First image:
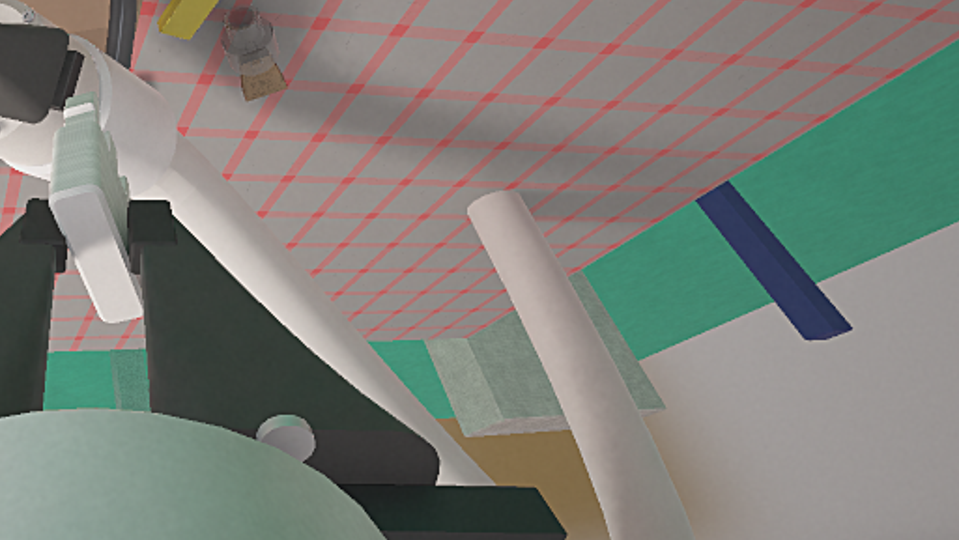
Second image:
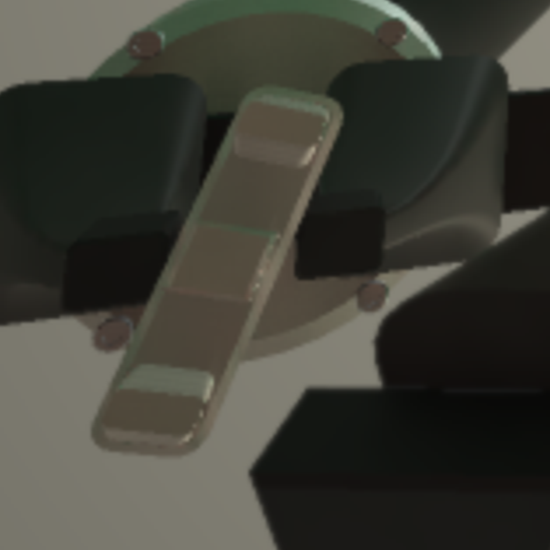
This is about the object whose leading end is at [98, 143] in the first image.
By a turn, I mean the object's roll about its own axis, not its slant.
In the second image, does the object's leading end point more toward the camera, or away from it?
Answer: toward
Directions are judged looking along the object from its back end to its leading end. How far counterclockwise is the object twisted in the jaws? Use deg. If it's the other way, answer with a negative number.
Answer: 17.7
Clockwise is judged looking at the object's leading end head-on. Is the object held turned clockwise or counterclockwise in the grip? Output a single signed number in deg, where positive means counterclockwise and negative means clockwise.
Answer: -17.7
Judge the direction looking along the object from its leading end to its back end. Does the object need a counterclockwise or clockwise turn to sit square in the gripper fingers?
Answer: counterclockwise
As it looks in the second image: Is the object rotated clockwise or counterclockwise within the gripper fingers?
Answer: clockwise
